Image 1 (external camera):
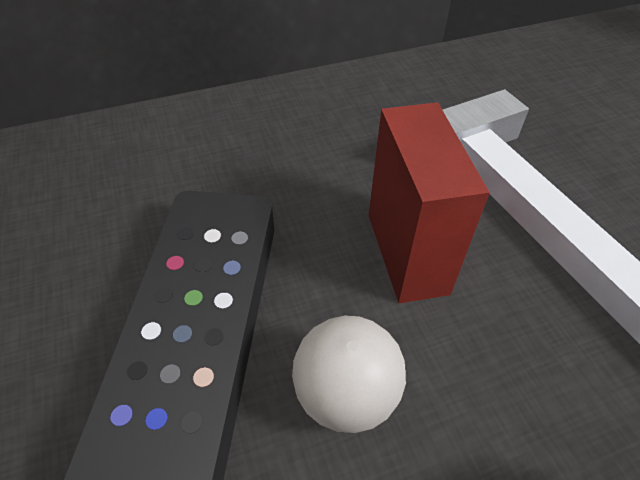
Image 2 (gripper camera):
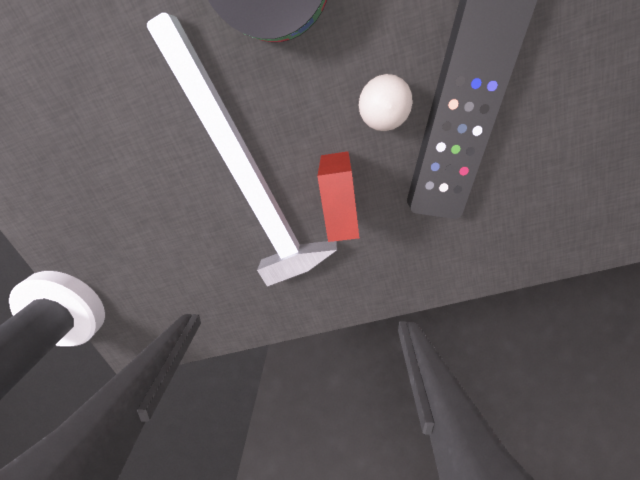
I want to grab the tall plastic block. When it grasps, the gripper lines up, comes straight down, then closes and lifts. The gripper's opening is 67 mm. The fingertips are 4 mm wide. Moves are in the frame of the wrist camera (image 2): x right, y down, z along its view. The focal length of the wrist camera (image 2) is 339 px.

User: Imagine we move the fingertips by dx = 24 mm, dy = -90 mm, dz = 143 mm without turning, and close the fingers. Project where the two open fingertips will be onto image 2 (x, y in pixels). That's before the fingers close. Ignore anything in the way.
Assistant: (297, 156) and (386, 158)

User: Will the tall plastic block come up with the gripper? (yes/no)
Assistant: no
